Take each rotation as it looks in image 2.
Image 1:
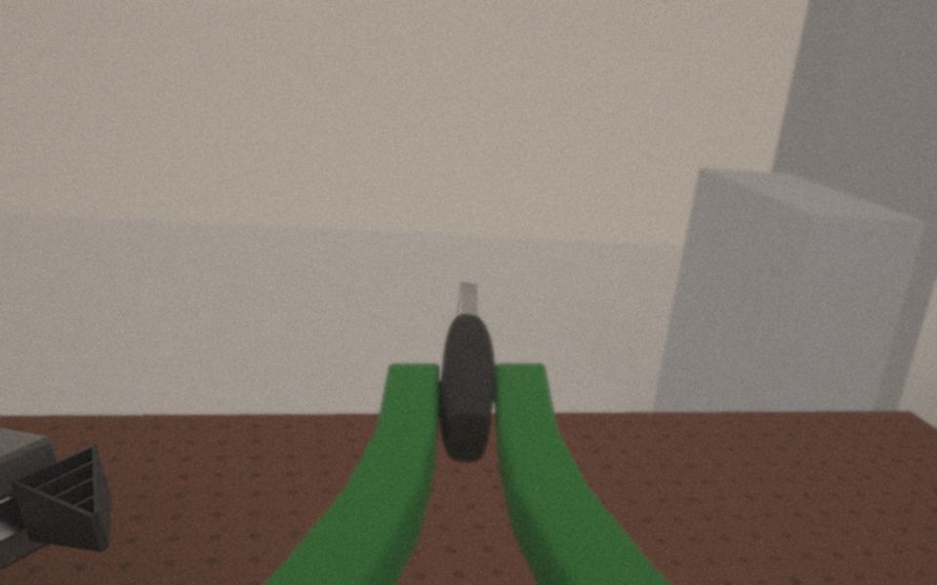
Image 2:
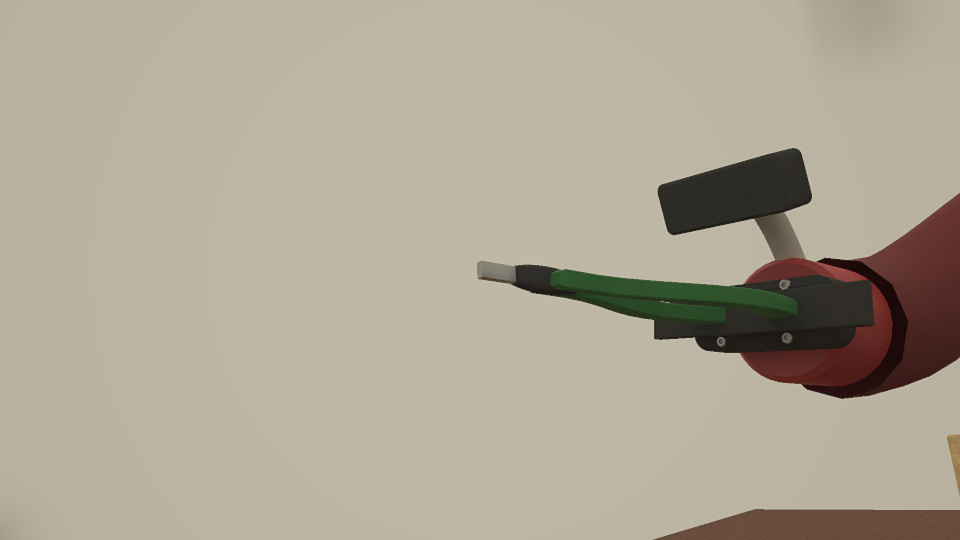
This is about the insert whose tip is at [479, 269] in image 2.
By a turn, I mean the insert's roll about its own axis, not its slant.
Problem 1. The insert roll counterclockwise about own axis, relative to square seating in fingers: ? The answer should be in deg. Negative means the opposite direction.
6
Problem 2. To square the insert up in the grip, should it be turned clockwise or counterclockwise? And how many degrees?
Clockwise, 6°
